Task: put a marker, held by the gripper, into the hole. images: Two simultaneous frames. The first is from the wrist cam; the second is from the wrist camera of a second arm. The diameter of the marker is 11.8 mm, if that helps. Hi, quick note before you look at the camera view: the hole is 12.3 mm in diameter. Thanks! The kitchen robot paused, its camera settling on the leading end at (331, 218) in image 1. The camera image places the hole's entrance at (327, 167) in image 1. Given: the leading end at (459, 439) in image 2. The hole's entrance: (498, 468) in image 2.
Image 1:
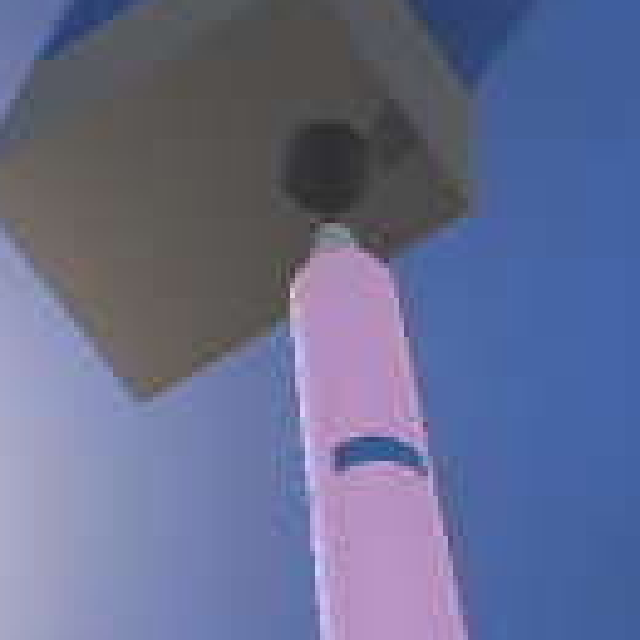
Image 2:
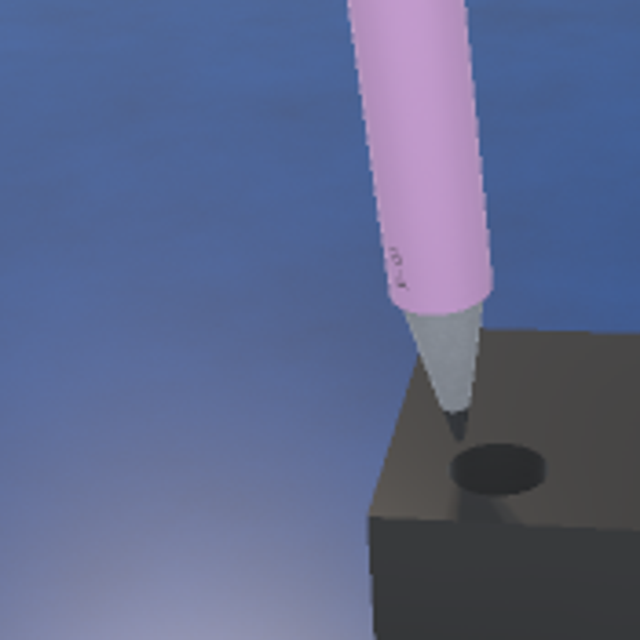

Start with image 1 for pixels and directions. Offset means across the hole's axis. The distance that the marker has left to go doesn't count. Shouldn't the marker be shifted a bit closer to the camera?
Yes
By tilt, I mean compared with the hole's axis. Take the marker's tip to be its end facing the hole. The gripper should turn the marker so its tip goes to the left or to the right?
So the tip goes to the right.
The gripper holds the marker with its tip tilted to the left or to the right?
The tip is tilted to the left.
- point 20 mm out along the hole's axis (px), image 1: (316, 236)
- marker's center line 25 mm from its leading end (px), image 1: (345, 311)
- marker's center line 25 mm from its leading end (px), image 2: (437, 260)
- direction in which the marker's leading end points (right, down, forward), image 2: [0.11, 0.81, 0.58]
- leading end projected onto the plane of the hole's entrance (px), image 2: (460, 456)
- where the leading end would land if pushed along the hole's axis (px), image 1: (332, 210)
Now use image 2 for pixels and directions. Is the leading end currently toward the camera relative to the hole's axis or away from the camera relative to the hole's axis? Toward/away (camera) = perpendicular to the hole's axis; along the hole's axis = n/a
away
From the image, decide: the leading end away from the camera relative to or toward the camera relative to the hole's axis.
away
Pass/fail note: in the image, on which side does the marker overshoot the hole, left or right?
Left
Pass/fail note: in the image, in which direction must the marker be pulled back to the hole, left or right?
Right
